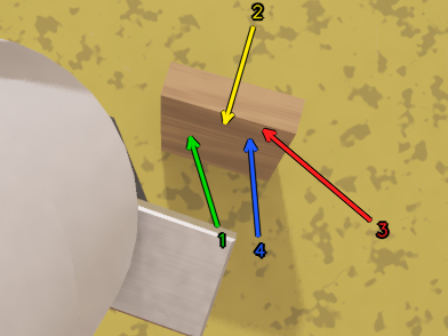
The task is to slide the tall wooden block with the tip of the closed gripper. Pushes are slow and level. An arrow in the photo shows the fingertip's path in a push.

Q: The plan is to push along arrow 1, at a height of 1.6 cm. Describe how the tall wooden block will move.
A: It slides, and turns clockwise by about 25° (seen from above).
